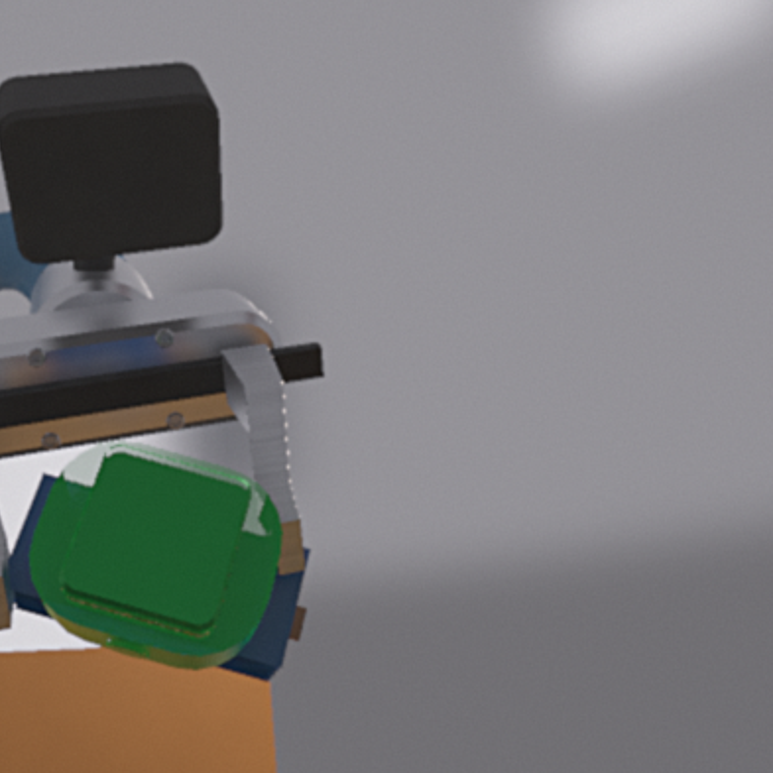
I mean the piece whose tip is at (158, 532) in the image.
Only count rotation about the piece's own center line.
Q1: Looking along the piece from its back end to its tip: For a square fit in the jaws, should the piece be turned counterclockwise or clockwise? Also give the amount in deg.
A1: clockwise, 27 deg

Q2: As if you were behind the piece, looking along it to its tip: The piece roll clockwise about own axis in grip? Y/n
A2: no
